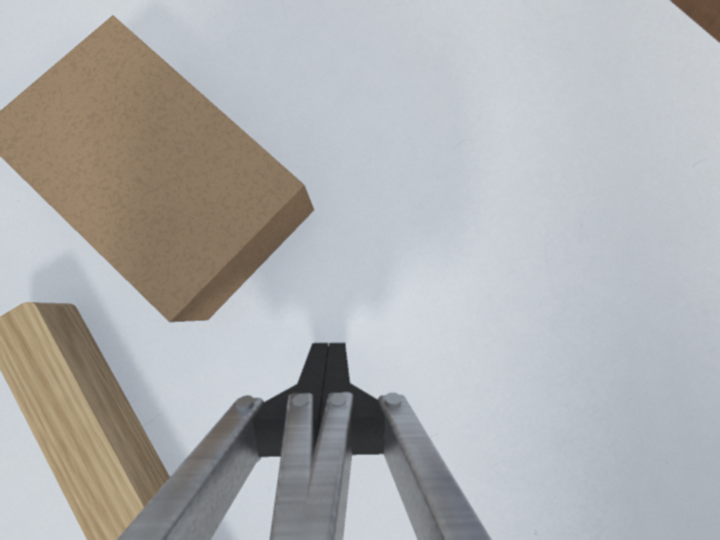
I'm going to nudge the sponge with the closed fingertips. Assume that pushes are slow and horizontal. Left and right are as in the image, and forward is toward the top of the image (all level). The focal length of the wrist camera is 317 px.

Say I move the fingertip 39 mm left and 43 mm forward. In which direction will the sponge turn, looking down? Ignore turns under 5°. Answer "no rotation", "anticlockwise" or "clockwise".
no rotation

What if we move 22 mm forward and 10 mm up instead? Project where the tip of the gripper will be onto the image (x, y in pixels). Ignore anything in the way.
(328, 299)

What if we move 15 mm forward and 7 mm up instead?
(328, 319)
